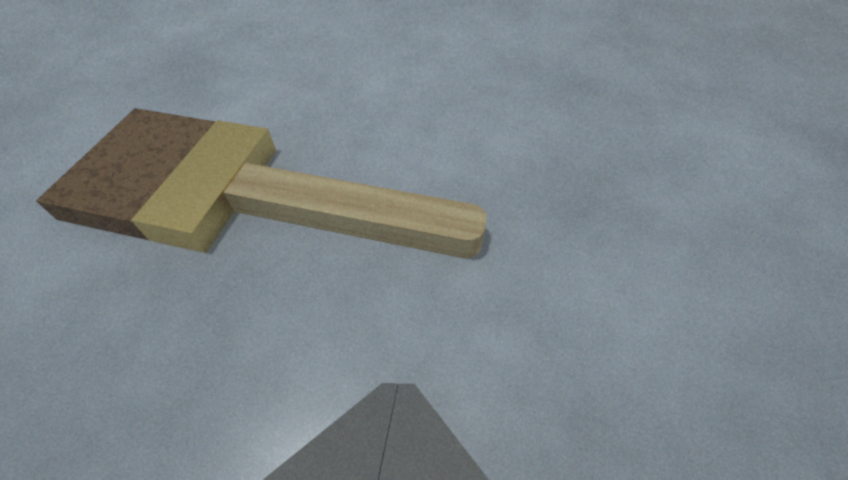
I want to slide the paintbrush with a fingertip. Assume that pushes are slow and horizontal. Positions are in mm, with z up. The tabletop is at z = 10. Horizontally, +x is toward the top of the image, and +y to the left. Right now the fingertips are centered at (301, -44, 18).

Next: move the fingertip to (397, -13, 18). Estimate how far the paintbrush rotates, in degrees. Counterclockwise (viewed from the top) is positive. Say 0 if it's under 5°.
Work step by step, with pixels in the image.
The push goes from (398, 390) to (335, 168).
In the image, it goes mostly up.
The center of mass is at (228, 184).
The push's line passes right of the center of mass.
Pushing up, right of the center of mass, turns it counterclockwise.
Answer: 19
